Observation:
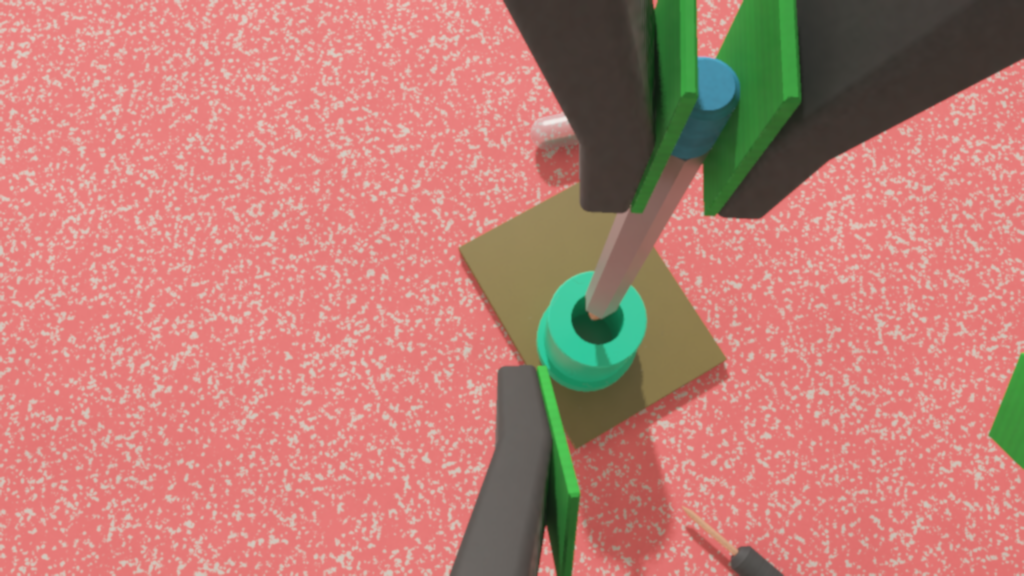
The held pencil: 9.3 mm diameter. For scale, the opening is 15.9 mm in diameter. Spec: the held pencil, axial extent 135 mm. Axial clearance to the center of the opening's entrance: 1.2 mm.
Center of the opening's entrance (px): (597, 318)
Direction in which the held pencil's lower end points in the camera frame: [-0.01, 0.26, 0.97]
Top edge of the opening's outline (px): (596, 292)

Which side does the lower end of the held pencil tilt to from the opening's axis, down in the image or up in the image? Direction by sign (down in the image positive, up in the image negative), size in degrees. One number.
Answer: 0
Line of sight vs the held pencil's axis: 14°
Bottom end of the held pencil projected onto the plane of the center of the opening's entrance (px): (592, 319)
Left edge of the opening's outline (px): (570, 318)
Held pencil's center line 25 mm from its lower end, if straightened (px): (602, 298)

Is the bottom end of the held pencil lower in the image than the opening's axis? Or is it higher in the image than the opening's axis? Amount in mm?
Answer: Lower, 0.4 mm
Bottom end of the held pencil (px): (592, 318)
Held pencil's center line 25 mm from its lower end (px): (602, 297)
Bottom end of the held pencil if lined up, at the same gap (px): (598, 317)
